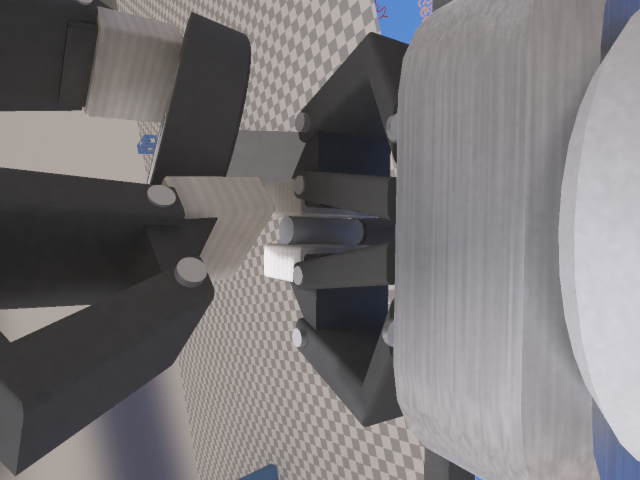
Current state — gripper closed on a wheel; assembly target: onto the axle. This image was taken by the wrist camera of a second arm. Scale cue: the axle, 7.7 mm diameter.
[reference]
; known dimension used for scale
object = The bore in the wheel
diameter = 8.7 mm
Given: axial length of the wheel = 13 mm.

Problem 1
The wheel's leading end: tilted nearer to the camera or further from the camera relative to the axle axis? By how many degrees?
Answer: nearer, 12.7°

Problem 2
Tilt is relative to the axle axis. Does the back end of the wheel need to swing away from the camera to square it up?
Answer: No

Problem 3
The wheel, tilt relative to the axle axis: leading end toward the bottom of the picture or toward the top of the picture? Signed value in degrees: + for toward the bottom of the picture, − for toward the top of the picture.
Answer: +10.2

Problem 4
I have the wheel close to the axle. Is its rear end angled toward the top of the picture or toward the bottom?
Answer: Top

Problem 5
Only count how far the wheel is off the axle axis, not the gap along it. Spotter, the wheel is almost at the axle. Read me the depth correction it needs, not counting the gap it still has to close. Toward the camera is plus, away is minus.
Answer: +7.1 mm

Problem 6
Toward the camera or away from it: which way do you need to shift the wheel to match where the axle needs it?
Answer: Toward

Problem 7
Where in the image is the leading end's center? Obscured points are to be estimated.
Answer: (216, 144)

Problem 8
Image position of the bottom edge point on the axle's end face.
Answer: (284, 244)

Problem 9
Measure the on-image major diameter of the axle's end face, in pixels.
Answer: 28 px

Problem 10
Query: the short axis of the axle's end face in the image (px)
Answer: 15 px

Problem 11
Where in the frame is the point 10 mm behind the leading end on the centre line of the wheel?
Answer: (176, 131)

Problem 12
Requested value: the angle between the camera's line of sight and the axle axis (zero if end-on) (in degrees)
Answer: 58.9°

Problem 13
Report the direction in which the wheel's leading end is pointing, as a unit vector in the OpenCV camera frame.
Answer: [0.89, 0.22, 0.40]

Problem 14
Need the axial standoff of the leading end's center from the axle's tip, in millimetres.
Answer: 18.5 mm

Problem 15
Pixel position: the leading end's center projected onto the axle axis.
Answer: (221, 228)

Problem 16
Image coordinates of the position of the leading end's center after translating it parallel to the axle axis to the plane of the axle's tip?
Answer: (279, 153)
